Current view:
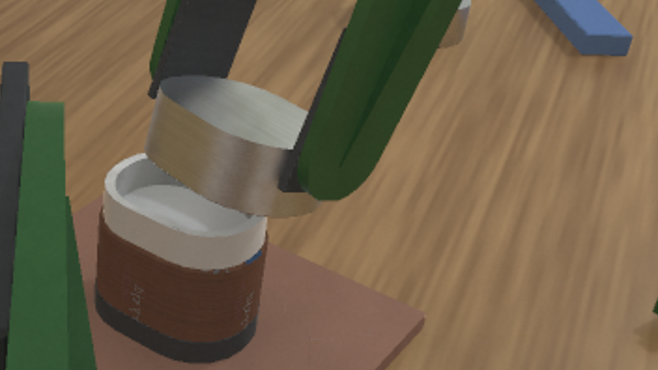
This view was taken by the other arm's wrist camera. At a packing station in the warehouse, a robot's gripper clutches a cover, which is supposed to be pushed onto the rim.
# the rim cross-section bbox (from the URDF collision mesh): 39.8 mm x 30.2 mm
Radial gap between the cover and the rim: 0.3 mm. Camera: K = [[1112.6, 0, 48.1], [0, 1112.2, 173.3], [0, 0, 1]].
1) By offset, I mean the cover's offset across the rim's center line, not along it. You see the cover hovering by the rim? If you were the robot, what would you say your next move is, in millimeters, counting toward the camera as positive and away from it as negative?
-6.4 mm
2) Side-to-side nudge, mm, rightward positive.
-9.7 mm
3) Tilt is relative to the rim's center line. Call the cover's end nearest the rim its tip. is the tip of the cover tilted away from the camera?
no
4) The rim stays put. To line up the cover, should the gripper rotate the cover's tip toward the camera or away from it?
Rotate the tip 10° away from the camera.
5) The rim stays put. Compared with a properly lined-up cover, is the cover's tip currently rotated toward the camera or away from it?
The tip is rotated 10° toward the camera.
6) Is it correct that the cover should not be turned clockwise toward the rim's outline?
Yes
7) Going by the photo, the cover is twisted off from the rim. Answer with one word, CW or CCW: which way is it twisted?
CW
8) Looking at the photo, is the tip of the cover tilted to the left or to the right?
To the left.
